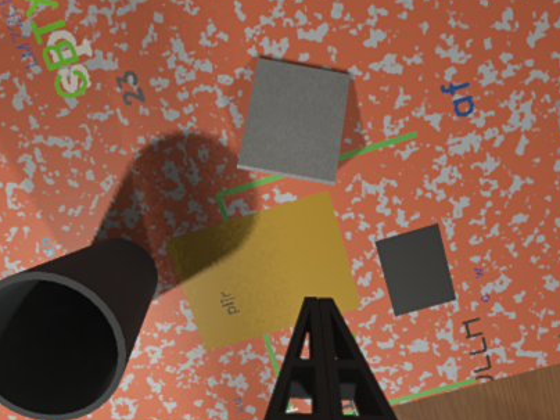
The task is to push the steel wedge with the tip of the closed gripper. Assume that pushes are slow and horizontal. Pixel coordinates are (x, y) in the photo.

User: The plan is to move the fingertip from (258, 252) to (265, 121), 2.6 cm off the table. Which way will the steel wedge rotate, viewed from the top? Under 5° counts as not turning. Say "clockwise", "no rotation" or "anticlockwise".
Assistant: clockwise
